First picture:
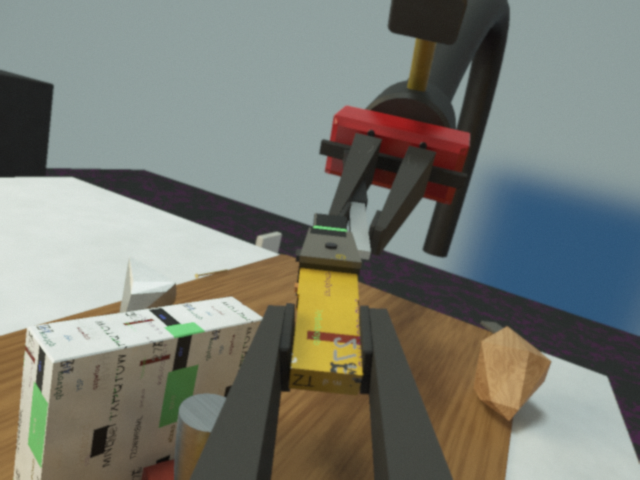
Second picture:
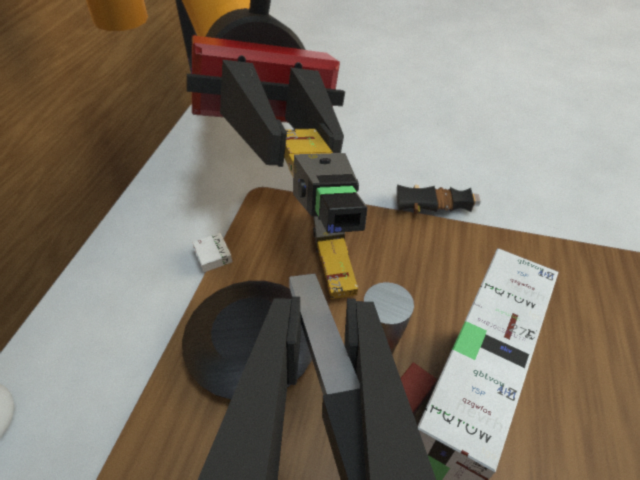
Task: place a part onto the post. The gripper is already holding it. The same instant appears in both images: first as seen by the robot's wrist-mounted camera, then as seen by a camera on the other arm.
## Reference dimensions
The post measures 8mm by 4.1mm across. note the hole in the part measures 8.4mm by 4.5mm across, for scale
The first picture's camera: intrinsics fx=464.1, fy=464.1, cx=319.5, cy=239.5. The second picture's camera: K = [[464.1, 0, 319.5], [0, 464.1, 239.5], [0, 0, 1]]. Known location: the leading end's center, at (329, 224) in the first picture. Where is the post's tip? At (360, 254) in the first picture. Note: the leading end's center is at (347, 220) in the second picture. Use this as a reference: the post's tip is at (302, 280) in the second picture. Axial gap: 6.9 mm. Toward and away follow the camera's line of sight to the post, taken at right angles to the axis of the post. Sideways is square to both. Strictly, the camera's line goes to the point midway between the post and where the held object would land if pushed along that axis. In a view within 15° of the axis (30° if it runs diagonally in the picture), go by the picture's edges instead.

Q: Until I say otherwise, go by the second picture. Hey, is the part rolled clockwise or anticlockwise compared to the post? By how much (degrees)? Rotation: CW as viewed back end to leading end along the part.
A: Anticlockwise, 2°

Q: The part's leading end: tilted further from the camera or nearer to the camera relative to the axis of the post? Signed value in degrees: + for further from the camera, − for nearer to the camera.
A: 0

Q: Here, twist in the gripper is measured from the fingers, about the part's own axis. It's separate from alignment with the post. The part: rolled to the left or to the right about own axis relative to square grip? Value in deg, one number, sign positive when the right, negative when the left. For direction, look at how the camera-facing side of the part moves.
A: -6

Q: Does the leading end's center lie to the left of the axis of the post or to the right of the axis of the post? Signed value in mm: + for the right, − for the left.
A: 20.5

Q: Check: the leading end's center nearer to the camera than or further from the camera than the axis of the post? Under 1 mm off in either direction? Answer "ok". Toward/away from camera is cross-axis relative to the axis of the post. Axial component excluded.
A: Nearer

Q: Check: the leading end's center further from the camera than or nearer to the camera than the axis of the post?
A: Nearer
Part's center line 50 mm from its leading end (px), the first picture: (327, 303)
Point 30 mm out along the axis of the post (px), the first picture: (364, 297)
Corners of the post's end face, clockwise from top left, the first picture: (351, 248), (370, 251), (368, 259), (350, 256)
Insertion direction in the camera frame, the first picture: [0.03, -0.50, 0.86]
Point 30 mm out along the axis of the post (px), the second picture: (285, 232)
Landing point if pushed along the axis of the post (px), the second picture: (354, 231)
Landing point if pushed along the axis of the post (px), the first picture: (329, 216)
